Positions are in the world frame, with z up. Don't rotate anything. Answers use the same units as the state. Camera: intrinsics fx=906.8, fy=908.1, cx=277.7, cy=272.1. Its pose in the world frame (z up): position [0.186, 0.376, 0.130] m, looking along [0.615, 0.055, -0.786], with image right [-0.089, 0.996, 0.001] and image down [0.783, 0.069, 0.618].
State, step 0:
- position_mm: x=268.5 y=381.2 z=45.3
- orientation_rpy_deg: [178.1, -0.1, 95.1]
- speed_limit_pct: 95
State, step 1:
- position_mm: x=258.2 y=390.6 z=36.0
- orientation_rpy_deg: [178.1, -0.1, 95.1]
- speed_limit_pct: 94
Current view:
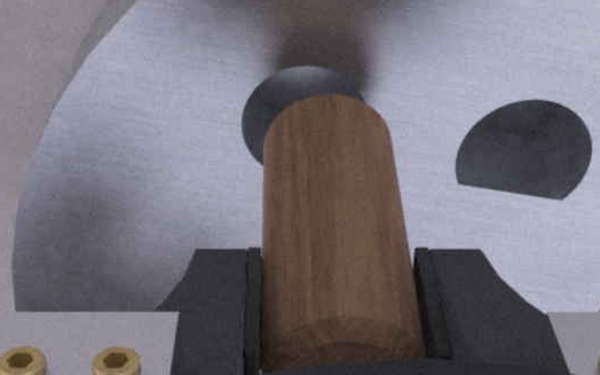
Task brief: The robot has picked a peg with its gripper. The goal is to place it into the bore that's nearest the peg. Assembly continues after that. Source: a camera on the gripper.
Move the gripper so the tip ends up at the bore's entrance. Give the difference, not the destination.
x=3.4 y=-2.8 z=-10.9
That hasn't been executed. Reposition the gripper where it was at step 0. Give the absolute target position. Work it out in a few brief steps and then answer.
Now at x=258.2 y=390.6 z=36.0
Move by x=10.3 y=-9.4 z=9.3
x: 258.2 + 10.3 = 268.5
y: 390.6 - 9.4 = 381.2
z: 36.0 + 9.3 = 45.3
=> x=268.5 y=381.2 z=45.3
